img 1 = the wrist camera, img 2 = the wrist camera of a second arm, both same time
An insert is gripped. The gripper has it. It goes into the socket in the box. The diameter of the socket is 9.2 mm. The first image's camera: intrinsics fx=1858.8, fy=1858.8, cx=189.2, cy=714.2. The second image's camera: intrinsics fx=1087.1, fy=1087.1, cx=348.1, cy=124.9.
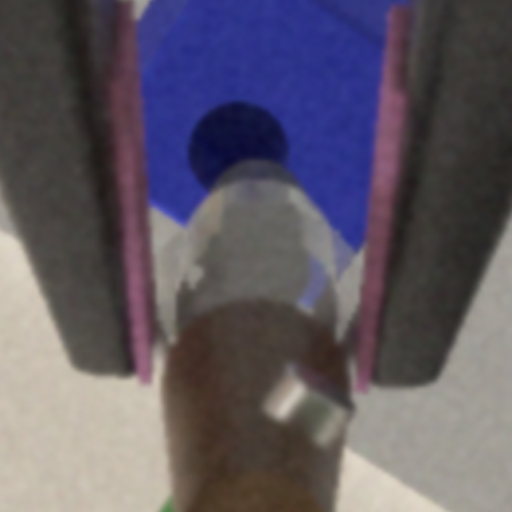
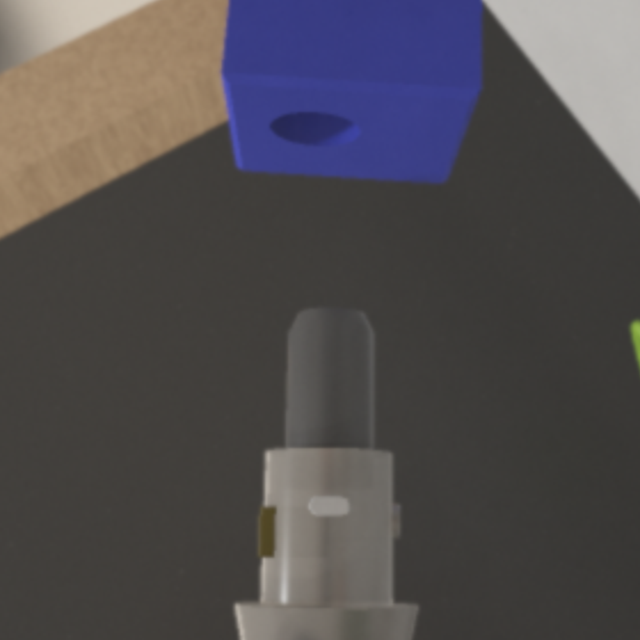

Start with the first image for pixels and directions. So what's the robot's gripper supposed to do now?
Swing the insert's tail end 2° away from the viewer, pivoting on its leading end. Move the insert 2 mm to the left and 2 mm away from the viewer. Then guide it straight in.
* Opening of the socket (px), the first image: [238, 152]
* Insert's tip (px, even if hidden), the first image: [258, 203]
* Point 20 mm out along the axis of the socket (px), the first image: [228, 230]
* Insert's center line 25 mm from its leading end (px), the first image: [256, 311]
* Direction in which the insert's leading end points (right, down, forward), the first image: [0.03, -0.54, 0.84]
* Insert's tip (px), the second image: [331, 314]
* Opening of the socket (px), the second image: [315, 129]
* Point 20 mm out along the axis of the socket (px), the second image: [301, 325]
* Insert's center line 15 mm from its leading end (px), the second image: [328, 478]
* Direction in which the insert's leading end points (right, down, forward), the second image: [0.01, -0.93, 0.37]
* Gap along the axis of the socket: 19 mm
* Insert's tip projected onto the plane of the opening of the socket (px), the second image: [342, 135]
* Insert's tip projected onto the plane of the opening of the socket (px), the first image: [264, 133]

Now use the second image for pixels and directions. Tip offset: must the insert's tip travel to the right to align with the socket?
No

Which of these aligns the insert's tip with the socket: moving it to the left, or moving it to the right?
Left
